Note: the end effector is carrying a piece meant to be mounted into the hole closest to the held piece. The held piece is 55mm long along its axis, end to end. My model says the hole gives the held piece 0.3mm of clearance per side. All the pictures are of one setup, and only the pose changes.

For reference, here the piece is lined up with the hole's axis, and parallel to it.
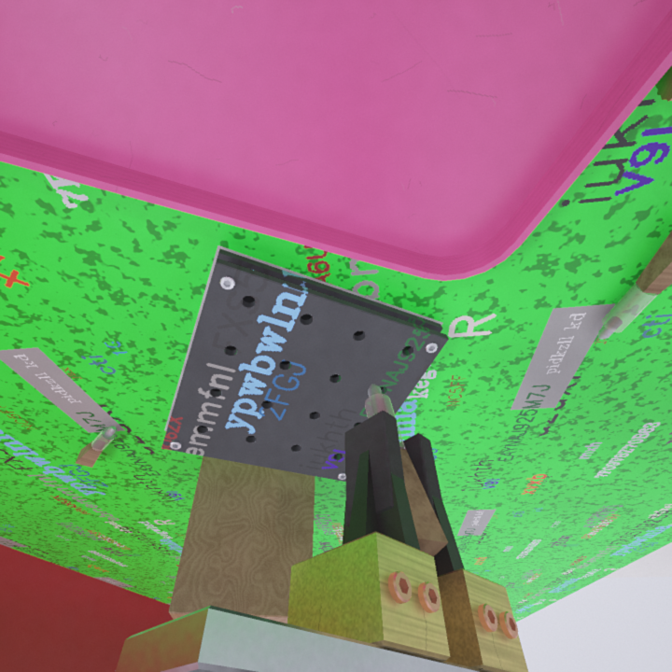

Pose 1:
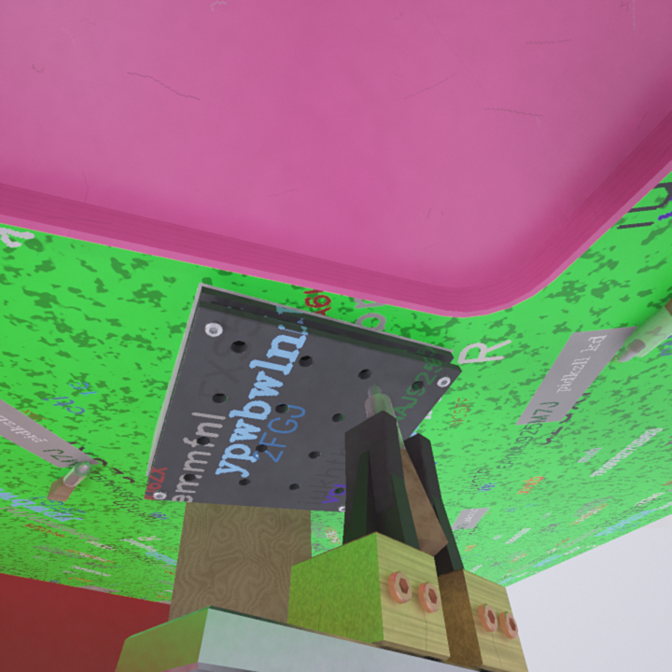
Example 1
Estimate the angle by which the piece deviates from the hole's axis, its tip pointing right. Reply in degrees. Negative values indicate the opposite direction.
3
